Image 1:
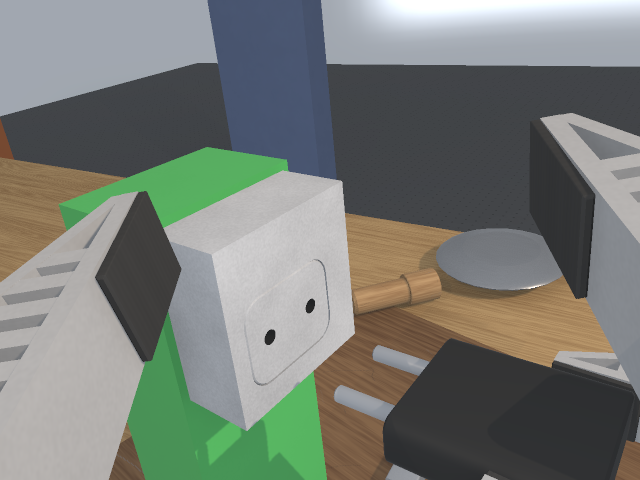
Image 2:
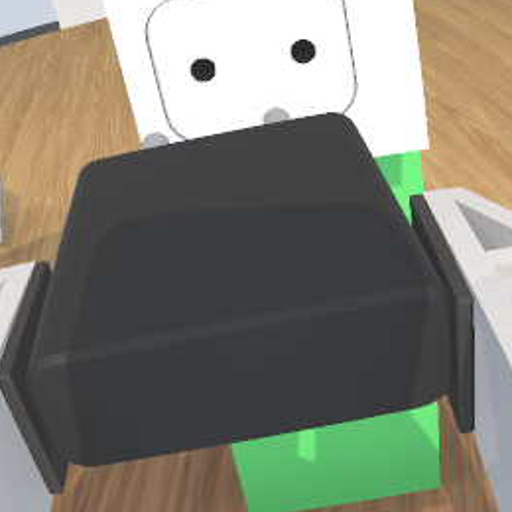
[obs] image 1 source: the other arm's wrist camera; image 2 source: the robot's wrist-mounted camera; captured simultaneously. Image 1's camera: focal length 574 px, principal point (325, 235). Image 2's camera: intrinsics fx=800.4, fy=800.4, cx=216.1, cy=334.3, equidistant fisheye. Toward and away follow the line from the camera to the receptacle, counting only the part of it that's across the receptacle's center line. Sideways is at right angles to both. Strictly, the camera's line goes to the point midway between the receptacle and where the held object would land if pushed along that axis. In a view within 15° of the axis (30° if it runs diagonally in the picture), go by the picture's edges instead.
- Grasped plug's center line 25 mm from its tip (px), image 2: (223, 199)

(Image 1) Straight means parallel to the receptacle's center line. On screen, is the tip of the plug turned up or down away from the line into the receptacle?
down

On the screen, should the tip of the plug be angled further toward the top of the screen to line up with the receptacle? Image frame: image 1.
Yes
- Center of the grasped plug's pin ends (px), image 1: (357, 371)
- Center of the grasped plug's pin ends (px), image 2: (215, 131)
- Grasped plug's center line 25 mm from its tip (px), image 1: (444, 403)
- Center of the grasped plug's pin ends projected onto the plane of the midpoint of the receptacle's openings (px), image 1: (275, 338)
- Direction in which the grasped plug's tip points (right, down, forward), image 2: [-0.04, -0.57, 0.82]
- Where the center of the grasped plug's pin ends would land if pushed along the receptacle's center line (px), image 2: (216, 76)
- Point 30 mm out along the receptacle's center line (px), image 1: (374, 352)
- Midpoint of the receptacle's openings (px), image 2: (253, 60)
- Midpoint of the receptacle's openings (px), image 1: (291, 321)
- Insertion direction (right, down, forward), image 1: [-0.79, -0.20, 0.58]
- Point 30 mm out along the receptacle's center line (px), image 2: (261, 113)

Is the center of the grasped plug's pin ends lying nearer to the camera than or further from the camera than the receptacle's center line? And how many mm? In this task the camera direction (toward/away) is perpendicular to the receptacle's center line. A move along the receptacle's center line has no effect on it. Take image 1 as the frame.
4.1 mm nearer

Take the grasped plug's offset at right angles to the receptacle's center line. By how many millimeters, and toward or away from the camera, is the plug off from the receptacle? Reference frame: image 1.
4.1 mm toward the camera.

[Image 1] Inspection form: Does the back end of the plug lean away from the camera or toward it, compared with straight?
The back end leans 2° away from the camera.
